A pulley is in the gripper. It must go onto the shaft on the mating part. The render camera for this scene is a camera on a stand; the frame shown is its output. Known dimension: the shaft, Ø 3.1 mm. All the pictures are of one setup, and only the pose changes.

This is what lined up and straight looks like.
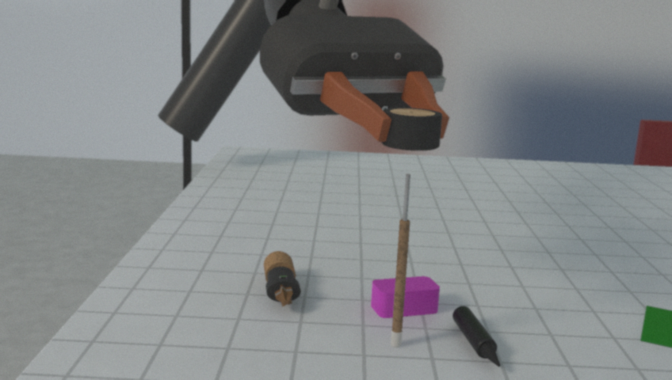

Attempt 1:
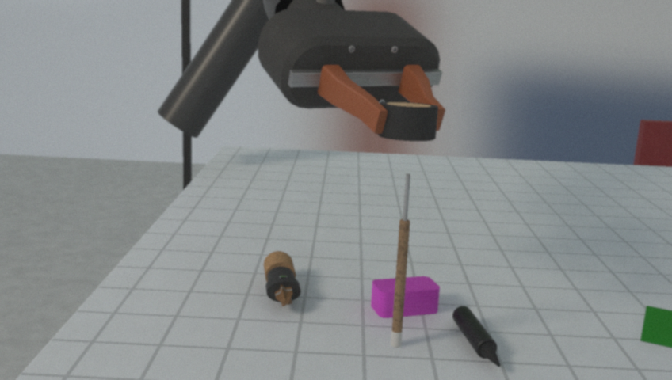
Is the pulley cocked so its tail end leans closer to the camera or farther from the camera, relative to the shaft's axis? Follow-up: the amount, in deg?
Farther, 3 degrees
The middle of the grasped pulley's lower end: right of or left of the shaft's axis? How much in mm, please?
Left, 3 mm
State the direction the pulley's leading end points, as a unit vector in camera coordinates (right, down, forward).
[-0.05, 0.98, 0.20]

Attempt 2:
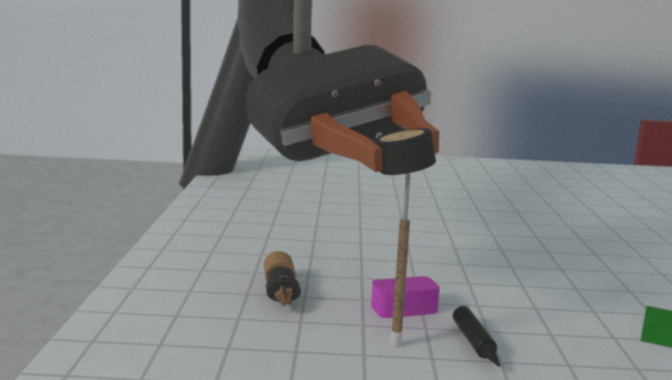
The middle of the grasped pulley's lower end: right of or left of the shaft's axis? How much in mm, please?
Left, 1 mm
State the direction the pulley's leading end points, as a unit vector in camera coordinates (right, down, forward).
[0.20, 0.95, 0.23]

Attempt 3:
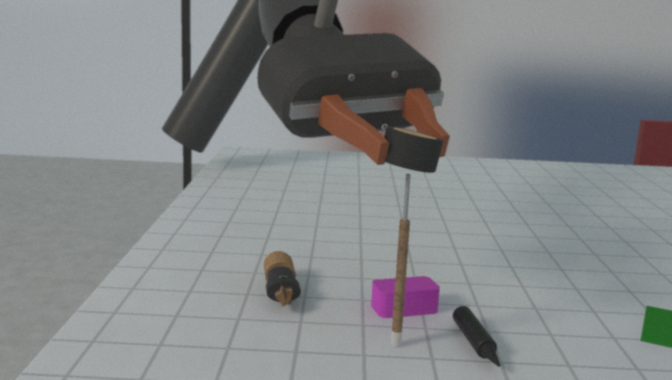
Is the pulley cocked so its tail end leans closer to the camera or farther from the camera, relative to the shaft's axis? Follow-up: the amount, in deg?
Farther, 6 degrees
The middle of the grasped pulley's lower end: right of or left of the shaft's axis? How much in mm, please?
Left, 1 mm
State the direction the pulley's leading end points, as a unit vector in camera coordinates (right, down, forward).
[-0.23, 0.96, 0.18]

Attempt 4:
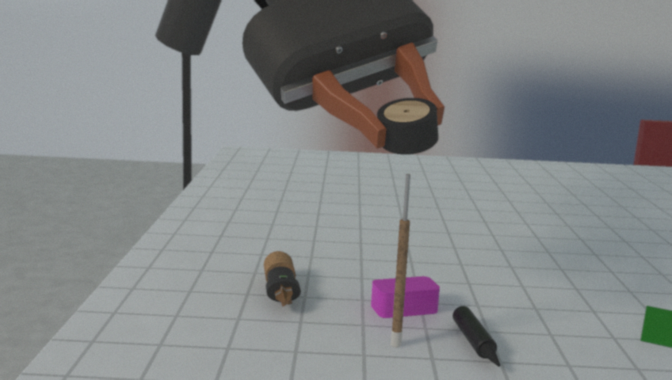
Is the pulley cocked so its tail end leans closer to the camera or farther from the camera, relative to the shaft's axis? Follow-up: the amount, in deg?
Closer, 19 degrees
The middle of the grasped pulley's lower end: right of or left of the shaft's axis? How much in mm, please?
Left, 1 mm
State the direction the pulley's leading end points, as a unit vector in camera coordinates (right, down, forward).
[0.13, 0.83, 0.54]

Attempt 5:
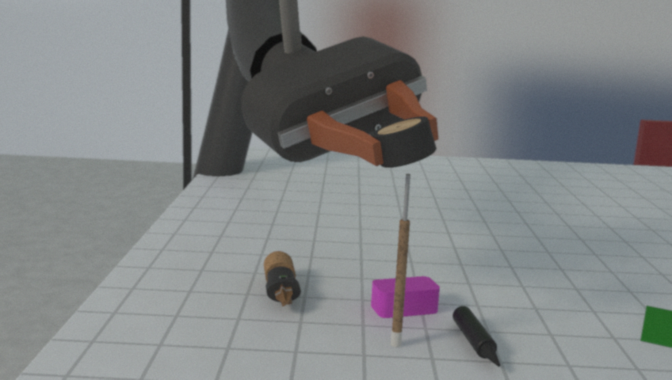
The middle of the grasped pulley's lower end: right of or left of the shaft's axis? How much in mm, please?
Left, 1 mm
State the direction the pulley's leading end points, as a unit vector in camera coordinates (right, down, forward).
[0.31, 0.92, 0.24]
